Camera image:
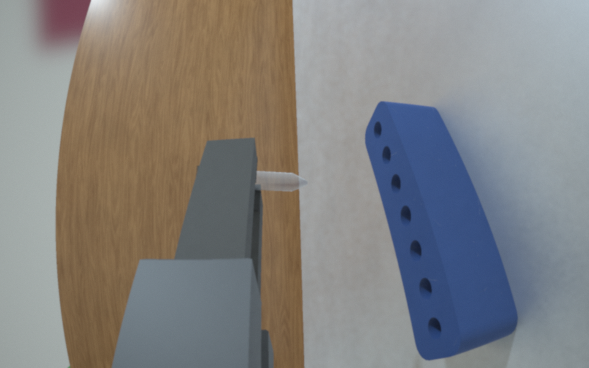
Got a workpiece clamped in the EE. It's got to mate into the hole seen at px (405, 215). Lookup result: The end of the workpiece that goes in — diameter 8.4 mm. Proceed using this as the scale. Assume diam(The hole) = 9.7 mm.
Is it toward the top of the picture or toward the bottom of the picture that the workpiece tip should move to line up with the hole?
Down
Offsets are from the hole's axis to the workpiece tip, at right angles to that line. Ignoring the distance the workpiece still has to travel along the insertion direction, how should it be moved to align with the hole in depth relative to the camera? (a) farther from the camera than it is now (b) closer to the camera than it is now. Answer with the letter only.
b
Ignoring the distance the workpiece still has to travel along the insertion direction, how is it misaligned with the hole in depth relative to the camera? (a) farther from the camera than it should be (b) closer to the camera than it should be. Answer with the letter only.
a
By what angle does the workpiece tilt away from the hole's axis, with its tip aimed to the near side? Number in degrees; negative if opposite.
-11
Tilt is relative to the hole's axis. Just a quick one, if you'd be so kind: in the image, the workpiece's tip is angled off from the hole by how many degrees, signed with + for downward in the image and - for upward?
+2°
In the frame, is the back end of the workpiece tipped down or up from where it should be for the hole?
up
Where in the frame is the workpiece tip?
(306, 182)
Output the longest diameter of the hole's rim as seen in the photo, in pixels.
21 px
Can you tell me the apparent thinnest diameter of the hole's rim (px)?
11 px
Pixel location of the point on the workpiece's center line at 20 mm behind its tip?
(266, 180)
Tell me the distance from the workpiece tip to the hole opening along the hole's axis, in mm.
42 mm
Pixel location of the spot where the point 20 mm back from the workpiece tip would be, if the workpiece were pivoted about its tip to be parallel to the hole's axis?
(264, 183)
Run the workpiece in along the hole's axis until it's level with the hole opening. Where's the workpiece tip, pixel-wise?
(386, 182)
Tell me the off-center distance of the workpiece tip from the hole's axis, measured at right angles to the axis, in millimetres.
25 mm
